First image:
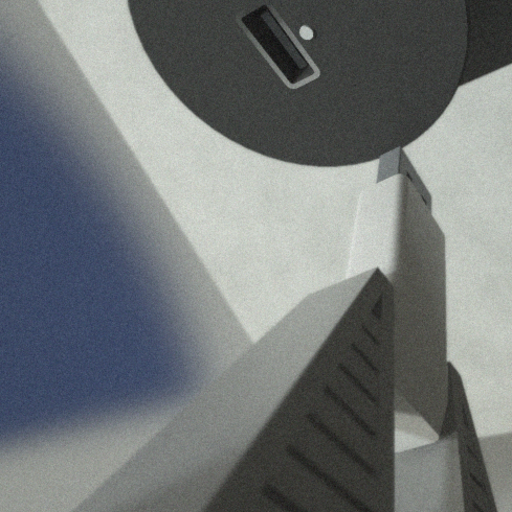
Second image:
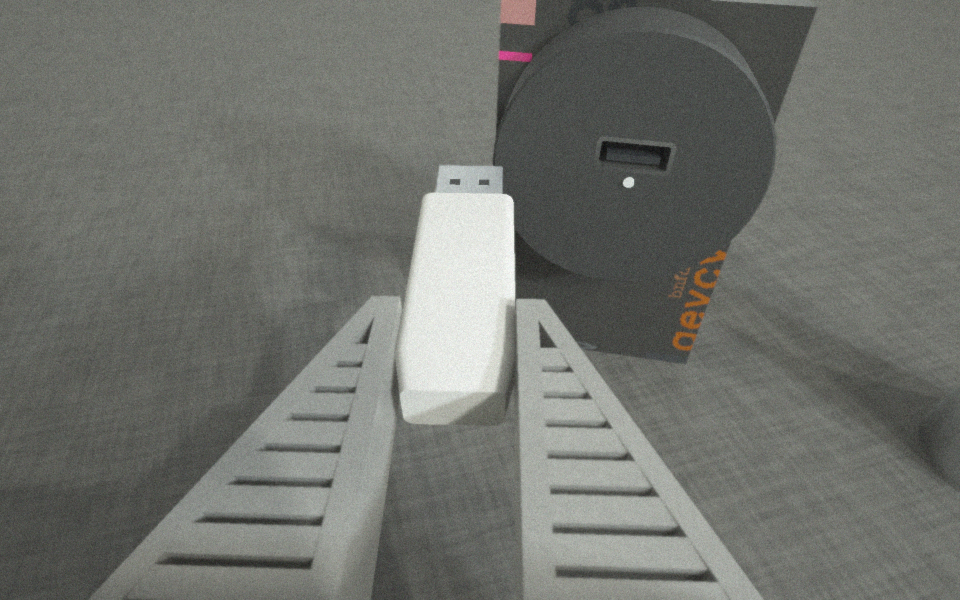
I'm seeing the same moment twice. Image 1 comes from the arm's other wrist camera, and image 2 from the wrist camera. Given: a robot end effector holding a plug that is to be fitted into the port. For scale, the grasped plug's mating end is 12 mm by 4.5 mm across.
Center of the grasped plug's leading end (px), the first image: (406, 176)
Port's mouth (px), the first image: (279, 46)
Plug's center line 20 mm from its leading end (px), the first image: (401, 246)
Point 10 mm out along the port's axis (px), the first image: (267, 86)
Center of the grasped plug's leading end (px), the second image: (471, 175)
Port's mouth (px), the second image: (634, 156)
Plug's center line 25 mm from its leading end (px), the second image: (464, 261)
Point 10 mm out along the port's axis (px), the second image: (635, 182)
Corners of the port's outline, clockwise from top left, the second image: (602, 140), (671, 147), (665, 171), (597, 164)
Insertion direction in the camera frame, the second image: [0.18, -0.63, 0.75]
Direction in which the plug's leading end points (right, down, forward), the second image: [0.03, -0.71, 0.71]
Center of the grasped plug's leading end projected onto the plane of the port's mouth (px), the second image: (473, 169)
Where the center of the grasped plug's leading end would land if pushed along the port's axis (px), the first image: (407, 167)
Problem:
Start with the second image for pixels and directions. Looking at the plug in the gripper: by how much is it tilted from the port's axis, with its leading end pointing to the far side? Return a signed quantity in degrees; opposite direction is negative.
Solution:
-4
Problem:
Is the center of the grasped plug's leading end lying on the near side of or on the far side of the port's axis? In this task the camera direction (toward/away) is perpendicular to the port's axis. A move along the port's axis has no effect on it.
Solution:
Far side
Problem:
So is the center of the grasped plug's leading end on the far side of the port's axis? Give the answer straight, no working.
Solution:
Yes
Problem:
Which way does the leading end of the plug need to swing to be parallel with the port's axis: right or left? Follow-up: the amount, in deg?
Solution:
9 degrees right
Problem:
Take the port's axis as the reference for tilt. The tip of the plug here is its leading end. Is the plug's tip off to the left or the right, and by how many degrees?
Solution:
The left, 9°
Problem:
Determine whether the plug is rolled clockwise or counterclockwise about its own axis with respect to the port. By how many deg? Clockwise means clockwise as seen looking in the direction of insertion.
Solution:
1 degree counterclockwise
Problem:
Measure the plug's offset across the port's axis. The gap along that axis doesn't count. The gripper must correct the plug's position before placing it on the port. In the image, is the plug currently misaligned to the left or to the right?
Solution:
To the left
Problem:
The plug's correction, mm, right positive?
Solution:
29 mm
